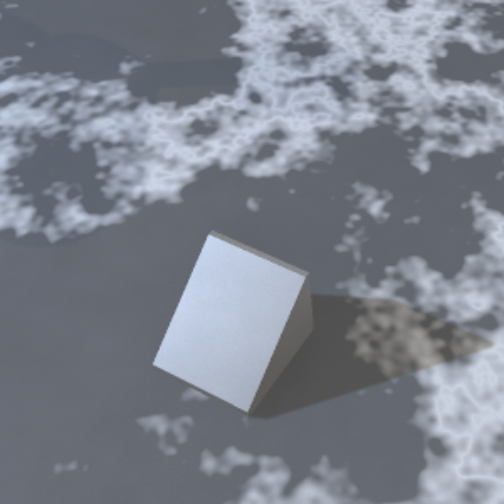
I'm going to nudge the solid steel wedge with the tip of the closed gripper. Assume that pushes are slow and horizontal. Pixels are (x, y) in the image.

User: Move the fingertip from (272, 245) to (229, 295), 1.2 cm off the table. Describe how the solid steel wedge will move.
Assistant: It slides, and turns counterclockwise by about 30° (seen from above).
